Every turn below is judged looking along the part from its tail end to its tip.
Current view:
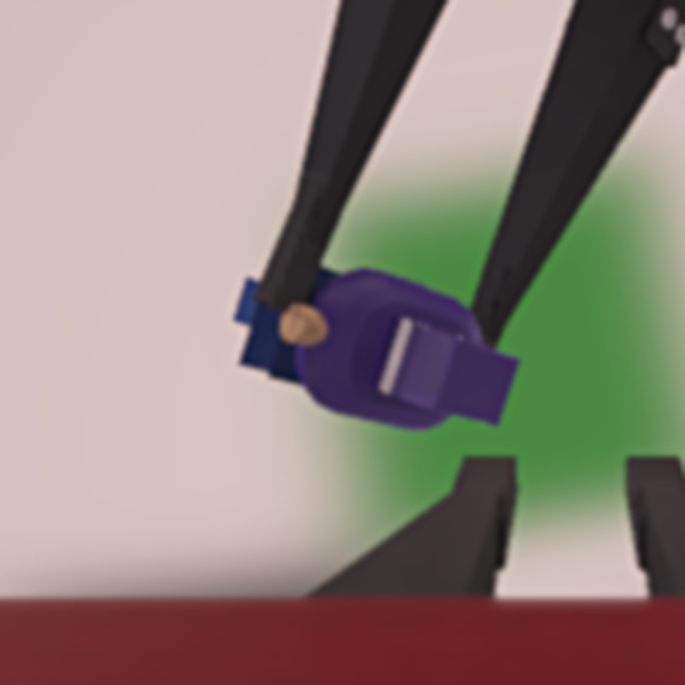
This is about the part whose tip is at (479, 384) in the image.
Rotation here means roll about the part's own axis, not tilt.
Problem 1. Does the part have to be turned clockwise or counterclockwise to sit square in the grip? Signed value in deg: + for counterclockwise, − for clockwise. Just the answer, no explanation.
6
